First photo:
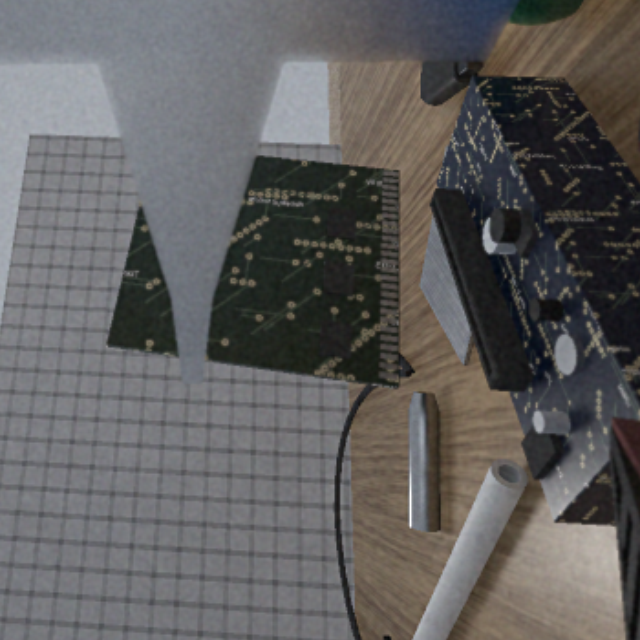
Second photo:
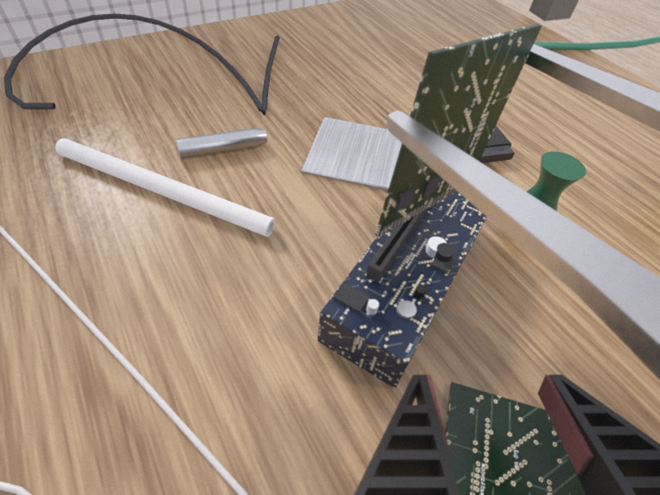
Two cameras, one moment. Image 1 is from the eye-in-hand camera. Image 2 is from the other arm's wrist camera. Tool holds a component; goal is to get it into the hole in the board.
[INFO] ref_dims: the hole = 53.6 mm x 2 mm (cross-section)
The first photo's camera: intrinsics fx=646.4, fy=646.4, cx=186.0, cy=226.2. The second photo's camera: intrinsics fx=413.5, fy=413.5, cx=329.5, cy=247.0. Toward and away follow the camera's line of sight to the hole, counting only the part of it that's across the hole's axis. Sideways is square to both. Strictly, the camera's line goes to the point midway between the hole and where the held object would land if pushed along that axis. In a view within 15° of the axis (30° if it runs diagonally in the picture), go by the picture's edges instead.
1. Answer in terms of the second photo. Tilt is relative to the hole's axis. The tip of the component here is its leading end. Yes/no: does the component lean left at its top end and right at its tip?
no
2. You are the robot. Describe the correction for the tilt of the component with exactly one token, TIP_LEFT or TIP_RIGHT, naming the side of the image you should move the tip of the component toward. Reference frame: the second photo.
TIP_RIGHT
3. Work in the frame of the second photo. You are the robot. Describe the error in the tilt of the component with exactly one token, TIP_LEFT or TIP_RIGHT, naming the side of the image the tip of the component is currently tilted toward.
TIP_LEFT
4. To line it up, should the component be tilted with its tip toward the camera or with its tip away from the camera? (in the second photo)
Tilt it 6° with its tip away from the camera.
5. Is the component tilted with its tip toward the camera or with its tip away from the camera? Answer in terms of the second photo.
It's tilted 6° with its tip toward the camera.
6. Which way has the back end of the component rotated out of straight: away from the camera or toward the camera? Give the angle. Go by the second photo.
Away from the camera, 6°
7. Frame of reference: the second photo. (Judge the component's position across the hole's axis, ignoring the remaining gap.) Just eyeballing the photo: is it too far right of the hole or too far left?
It's too far right.
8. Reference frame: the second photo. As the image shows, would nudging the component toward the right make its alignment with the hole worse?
Yes
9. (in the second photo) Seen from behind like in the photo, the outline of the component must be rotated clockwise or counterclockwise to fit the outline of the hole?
counterclockwise
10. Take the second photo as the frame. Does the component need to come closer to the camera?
No.
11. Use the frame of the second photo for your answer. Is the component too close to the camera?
Yes.
